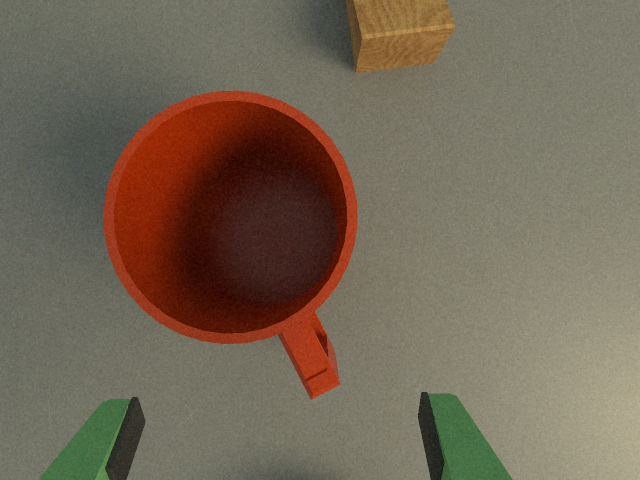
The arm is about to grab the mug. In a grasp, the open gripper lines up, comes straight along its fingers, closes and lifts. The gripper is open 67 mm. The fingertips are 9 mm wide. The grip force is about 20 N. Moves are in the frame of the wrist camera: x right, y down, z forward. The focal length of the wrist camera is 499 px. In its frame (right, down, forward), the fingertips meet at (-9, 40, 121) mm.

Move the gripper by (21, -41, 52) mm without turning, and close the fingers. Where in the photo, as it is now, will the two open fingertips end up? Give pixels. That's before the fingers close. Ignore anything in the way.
(257, 239) and (450, 236)

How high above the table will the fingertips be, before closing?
99 mm

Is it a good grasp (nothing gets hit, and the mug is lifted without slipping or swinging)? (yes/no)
yes

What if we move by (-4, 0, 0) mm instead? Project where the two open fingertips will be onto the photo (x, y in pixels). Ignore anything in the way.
(125, 408) and (402, 403)

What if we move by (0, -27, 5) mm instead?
(149, 295) and (415, 290)

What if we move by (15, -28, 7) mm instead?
(212, 292) and (473, 287)
